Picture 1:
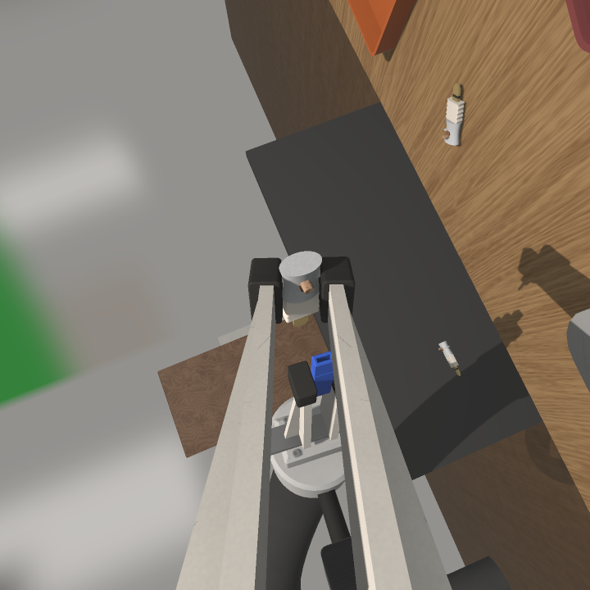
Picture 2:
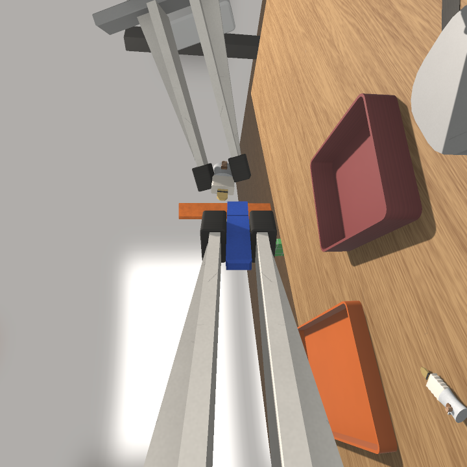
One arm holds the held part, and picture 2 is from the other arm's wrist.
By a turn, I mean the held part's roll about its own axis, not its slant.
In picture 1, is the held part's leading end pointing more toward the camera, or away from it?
Away
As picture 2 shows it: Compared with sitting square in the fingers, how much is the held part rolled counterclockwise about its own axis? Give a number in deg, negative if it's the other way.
-22
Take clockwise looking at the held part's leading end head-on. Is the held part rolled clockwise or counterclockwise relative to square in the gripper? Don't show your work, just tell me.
Clockwise
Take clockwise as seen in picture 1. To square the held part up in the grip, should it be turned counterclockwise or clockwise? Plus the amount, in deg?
Clockwise, 22°
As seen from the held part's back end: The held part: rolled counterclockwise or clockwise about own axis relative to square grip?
Counterclockwise
